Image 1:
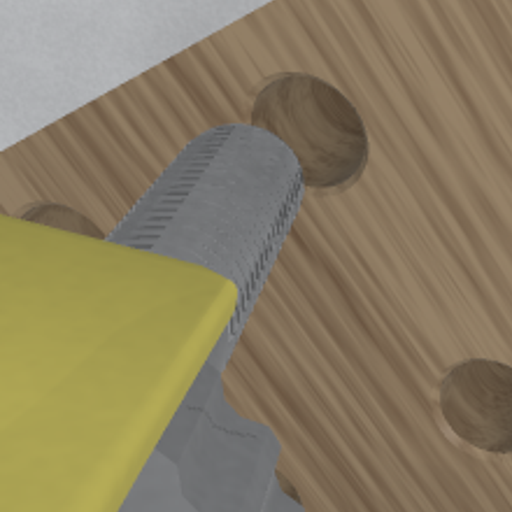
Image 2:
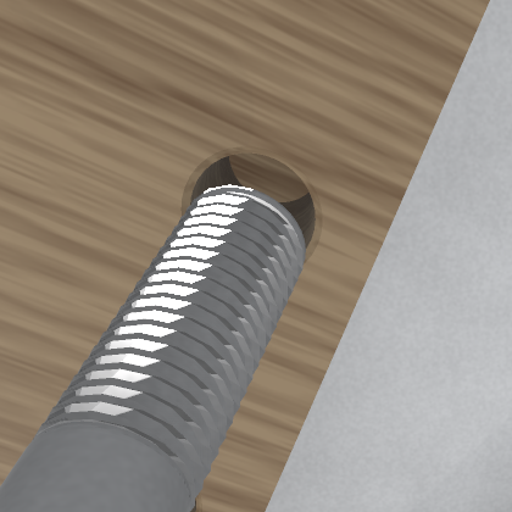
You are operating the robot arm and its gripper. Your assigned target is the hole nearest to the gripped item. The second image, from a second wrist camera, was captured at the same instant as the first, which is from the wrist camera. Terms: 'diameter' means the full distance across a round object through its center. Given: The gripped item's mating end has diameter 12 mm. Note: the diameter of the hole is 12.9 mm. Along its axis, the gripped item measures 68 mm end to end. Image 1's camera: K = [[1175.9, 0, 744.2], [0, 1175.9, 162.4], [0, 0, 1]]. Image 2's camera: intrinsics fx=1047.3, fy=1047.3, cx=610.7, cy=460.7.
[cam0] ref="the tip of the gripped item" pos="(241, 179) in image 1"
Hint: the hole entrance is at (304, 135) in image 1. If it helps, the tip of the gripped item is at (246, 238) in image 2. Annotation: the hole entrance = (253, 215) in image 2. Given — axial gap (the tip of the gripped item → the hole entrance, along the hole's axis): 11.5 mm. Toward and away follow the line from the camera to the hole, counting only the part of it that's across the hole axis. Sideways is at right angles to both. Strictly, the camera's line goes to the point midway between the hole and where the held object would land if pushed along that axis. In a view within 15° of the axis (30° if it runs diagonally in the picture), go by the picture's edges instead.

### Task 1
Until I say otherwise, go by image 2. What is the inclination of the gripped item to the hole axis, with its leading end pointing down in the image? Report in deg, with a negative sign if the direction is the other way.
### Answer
-17
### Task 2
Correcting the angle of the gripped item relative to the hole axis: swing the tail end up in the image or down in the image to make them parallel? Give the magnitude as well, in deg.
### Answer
17° up
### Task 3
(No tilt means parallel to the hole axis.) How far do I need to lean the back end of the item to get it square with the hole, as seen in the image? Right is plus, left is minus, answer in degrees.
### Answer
14°
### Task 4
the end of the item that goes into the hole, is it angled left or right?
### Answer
right
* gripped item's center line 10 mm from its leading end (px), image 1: (219, 214)
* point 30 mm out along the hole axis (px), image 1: (122, 273)
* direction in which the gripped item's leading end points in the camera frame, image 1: [-0.20, -0.30, 0.93]
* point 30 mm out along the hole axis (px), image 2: (223, 289)
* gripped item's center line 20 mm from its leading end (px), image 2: (179, 359)
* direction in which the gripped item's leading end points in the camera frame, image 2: [0.02, -0.66, 0.75]
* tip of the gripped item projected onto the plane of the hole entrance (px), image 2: (255, 214)
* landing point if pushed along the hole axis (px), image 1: (301, 134)
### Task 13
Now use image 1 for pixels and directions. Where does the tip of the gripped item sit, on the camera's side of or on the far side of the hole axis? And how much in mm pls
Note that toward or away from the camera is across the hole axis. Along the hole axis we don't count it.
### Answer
0.2 mm to the far side
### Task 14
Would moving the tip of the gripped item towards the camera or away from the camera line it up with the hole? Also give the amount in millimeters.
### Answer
0.2 mm towards
